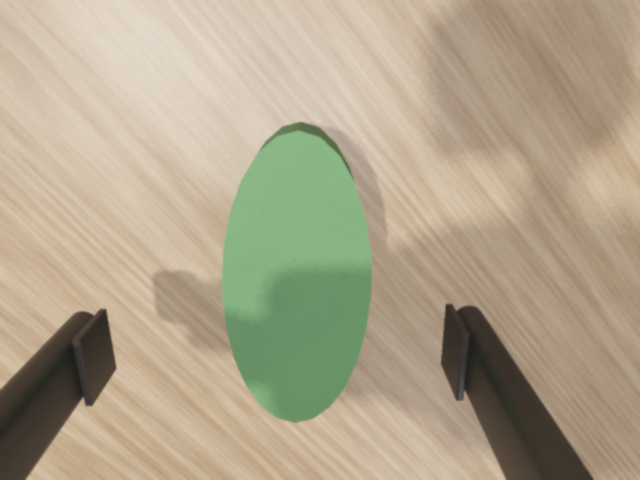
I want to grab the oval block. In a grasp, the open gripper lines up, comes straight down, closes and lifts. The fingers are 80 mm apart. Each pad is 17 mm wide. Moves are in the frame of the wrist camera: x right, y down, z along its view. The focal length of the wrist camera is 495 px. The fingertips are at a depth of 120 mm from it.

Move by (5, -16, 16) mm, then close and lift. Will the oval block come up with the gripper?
Yes
